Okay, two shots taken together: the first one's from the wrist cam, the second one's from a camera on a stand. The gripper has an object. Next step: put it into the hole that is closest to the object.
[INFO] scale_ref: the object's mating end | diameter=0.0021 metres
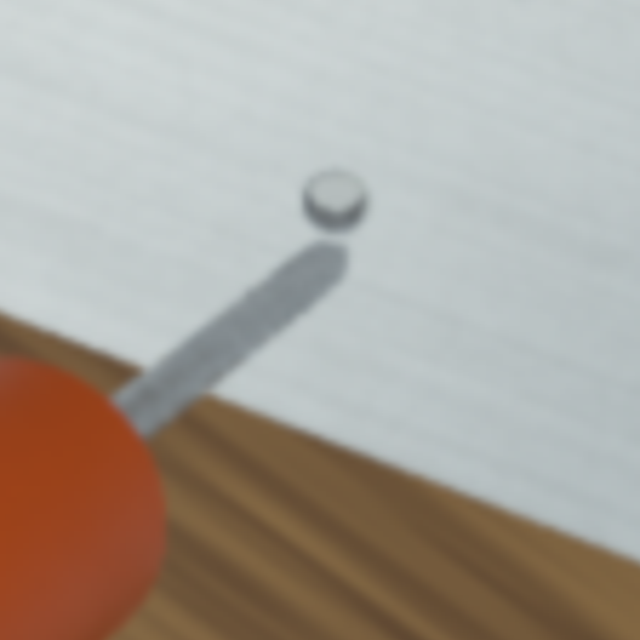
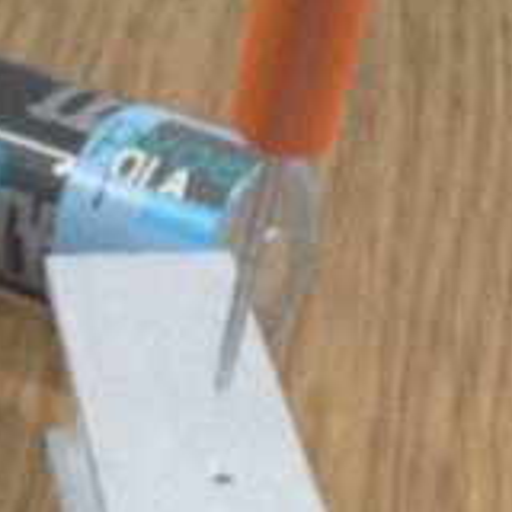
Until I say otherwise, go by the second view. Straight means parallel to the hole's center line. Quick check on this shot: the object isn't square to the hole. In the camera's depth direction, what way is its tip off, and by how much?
Away from the camera, 14.4°

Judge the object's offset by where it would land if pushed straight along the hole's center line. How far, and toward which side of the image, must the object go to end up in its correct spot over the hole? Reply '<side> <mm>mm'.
right 1mm

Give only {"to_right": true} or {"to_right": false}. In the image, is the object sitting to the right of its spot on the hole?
{"to_right": false}
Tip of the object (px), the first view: (344, 247)
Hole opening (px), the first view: (335, 202)
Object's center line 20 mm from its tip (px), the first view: (194, 367)
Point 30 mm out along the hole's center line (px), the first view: (329, 406)
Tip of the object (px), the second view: (218, 399)
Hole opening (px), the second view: (222, 477)
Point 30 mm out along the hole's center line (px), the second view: (233, 239)
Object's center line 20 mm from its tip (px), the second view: (248, 267)
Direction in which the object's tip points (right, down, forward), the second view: [-0.24, 0.59, 0.77]
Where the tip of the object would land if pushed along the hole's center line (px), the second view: (214, 476)
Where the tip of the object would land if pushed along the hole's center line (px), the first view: (345, 185)
